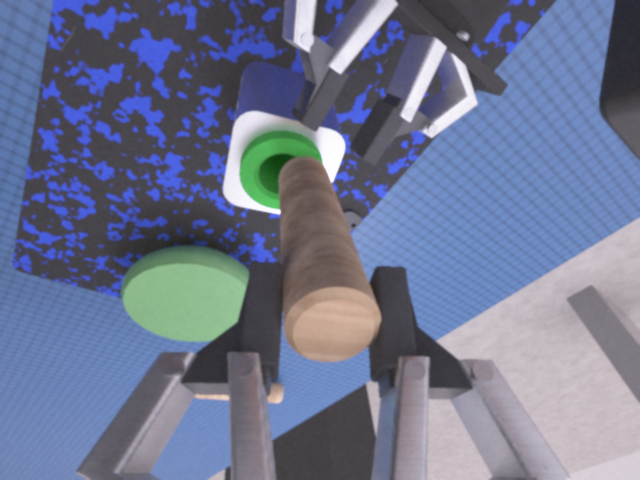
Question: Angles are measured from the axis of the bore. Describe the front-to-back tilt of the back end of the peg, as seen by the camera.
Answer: Leaning toward the camera
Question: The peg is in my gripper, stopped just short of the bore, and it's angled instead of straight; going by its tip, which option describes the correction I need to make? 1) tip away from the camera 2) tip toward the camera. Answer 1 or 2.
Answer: 2
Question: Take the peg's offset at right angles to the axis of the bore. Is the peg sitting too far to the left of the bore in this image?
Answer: No
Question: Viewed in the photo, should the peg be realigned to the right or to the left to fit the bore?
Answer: Left
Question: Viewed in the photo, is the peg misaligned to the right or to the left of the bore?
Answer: Right
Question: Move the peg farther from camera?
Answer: Yes
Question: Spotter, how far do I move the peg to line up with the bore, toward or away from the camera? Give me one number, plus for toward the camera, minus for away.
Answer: -3.3 mm
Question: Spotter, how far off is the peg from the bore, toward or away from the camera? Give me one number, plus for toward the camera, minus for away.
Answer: +3.3 mm
